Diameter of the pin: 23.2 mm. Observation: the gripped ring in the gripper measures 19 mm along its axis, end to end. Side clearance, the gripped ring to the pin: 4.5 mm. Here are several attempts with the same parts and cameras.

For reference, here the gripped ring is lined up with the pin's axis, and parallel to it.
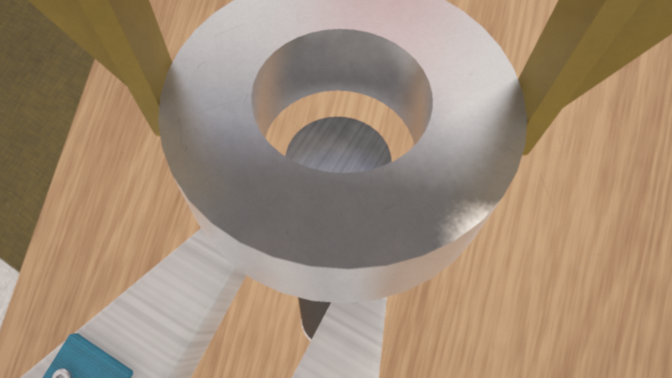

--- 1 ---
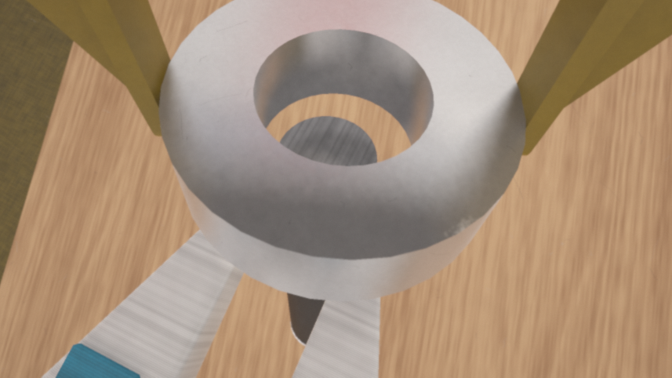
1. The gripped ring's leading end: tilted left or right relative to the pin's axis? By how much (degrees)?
1 deg left
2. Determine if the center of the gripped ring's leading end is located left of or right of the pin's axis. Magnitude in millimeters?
2.1 mm right
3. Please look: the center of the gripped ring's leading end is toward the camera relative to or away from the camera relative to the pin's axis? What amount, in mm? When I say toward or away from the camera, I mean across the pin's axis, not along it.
4.0 mm toward

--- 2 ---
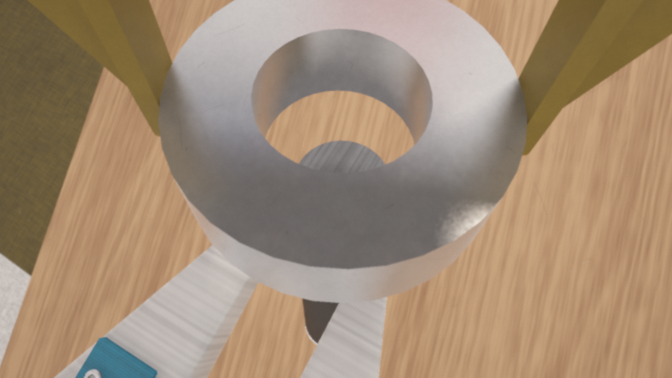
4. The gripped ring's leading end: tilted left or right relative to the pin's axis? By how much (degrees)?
0 deg
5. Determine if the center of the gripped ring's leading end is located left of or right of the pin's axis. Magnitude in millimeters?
1.1 mm left
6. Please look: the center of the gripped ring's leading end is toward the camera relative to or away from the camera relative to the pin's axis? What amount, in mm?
1.8 mm toward

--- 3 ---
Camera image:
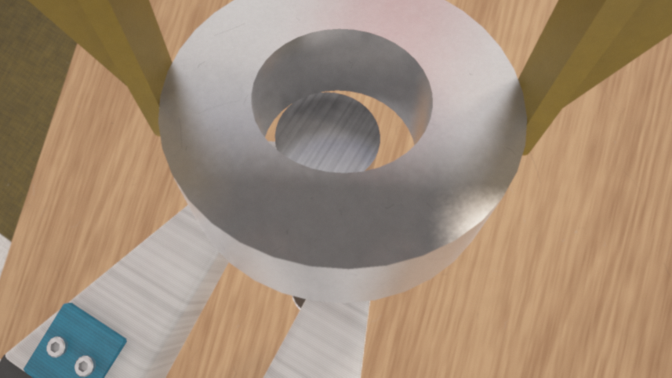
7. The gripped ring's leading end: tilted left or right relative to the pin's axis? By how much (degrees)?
1 deg right
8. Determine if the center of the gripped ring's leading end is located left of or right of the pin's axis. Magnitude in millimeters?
2.6 mm right
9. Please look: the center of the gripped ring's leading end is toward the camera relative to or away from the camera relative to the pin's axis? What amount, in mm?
5.0 mm toward

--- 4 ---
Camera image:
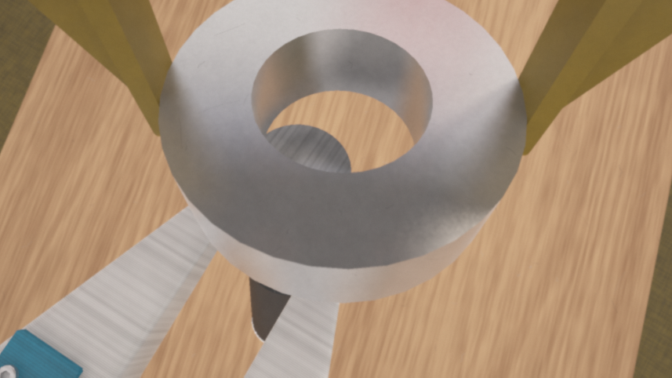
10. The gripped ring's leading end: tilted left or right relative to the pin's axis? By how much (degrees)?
6 deg right
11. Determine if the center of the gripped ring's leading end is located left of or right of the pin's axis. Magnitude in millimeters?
7.5 mm right

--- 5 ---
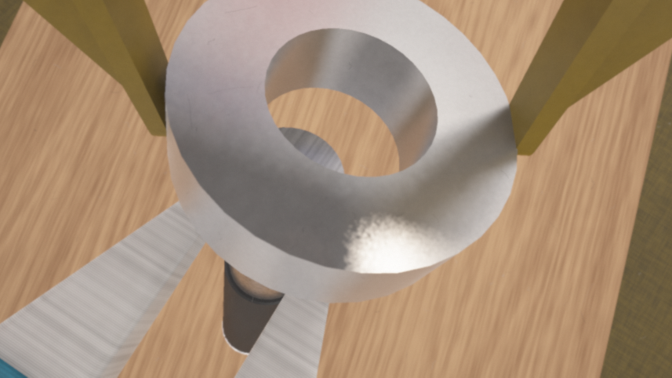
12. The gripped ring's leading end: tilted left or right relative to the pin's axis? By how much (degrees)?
4 deg left
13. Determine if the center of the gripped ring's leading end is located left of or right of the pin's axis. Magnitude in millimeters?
5.9 mm right
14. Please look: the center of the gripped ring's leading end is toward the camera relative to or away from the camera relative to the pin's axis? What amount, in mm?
6.5 mm away
